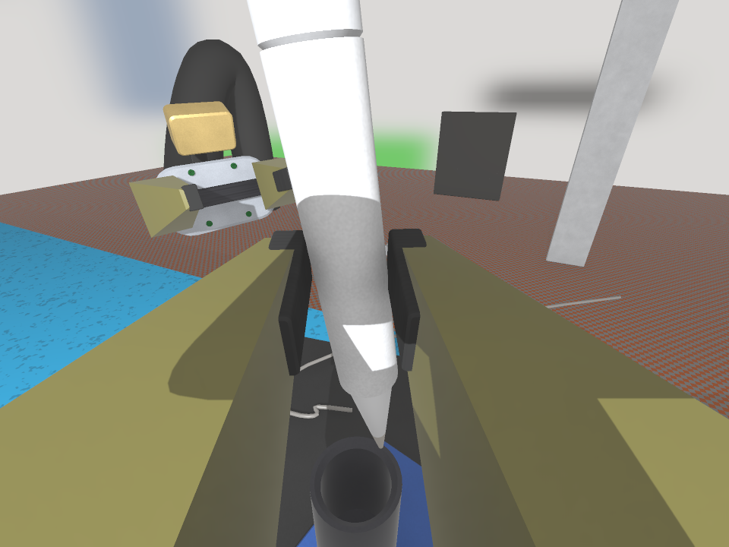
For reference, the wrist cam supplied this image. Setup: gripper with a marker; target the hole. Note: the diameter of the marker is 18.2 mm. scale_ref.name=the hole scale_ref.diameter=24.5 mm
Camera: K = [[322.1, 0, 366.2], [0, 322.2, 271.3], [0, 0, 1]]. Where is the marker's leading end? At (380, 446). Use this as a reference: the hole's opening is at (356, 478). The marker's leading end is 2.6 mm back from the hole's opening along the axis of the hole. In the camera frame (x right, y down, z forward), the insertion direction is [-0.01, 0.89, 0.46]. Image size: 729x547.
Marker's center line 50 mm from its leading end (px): (363, 346)
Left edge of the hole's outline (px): (320, 477)
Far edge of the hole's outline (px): (357, 445)
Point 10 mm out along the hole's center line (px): (355, 460)
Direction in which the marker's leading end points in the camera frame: [0.12, 0.85, 0.51]
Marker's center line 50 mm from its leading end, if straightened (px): (385, 338)

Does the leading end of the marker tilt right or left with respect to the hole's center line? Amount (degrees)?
Right, 7°

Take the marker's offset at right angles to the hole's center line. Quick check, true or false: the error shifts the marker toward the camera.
False

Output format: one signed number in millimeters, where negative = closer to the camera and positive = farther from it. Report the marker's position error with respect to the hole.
10.4

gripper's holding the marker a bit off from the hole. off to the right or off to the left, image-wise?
to the right

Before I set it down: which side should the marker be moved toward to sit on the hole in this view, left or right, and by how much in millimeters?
Left, 8.6 millimeters

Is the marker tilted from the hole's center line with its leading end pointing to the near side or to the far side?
Far side

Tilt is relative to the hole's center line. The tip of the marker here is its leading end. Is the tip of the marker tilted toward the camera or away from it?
away
